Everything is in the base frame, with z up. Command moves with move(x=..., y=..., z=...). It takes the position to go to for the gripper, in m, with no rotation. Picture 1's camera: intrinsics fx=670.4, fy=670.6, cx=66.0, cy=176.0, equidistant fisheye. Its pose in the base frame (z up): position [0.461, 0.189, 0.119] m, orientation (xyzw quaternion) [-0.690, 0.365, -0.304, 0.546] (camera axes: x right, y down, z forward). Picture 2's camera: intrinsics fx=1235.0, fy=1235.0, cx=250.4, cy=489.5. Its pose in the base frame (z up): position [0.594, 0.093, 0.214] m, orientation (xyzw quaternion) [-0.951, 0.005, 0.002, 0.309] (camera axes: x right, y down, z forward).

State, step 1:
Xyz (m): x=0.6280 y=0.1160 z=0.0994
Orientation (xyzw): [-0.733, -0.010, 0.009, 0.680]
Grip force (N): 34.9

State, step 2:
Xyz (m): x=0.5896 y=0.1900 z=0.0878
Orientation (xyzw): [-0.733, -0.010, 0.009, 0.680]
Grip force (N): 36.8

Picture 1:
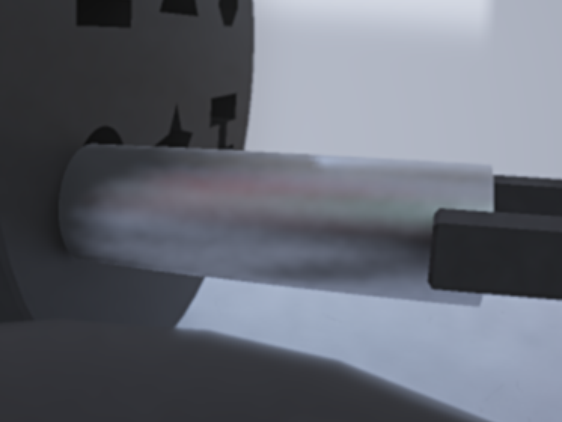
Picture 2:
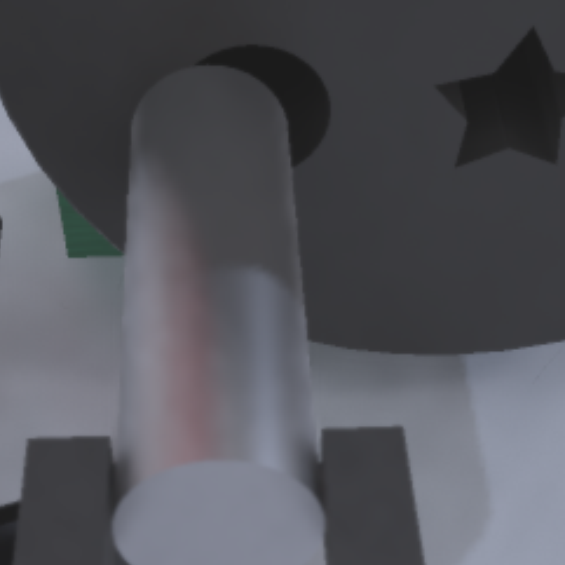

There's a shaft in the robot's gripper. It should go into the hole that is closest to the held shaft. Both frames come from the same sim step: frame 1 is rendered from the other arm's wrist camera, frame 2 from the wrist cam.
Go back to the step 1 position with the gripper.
move(x=0.6280, y=0.1160, z=0.0994)
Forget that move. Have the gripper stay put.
move(x=0.5896, y=0.1900, z=0.0878)
